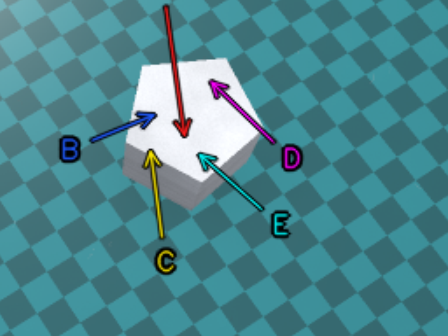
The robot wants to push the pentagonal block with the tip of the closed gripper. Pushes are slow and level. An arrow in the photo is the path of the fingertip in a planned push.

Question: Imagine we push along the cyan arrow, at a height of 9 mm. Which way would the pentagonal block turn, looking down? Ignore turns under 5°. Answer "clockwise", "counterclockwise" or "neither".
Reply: neither
